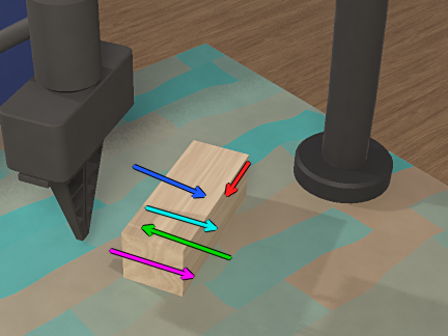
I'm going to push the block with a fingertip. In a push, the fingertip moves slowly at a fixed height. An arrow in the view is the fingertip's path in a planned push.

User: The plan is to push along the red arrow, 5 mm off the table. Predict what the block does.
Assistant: It slides along with almost no turn.
